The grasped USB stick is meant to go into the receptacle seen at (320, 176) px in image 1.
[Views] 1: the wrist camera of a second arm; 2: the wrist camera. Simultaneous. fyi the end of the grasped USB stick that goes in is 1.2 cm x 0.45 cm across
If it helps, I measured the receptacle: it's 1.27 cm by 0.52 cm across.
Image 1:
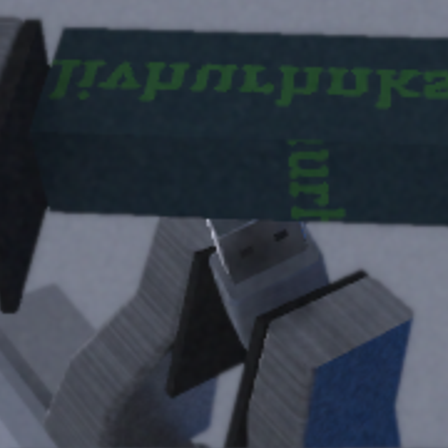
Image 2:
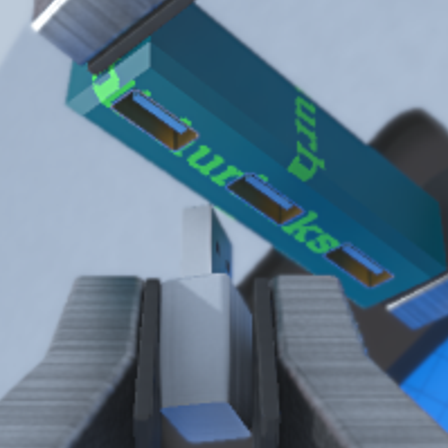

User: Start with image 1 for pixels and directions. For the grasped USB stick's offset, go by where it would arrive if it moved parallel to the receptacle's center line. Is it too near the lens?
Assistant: No
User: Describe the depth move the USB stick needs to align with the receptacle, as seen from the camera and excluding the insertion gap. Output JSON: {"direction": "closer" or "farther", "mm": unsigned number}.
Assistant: {"direction": "closer", "mm": 3.5}
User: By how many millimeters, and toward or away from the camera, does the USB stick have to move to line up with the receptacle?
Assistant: 3.5 mm toward the camera.
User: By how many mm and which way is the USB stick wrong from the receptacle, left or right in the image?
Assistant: 9.6 mm left
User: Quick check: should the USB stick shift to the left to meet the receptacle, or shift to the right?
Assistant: It should shift to the right.
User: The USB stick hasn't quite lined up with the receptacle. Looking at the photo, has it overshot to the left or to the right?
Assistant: It has overshot to the left.
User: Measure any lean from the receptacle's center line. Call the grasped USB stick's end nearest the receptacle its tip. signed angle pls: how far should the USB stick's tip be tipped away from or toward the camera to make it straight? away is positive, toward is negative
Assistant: +3°
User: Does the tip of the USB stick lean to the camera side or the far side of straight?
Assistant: It leans to the camera side, by 3°.
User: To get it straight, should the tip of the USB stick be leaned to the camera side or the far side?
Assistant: Lean it 3° to the far side.
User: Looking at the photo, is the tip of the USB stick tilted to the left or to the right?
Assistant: To the left.
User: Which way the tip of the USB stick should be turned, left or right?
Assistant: It should be turned to the right.
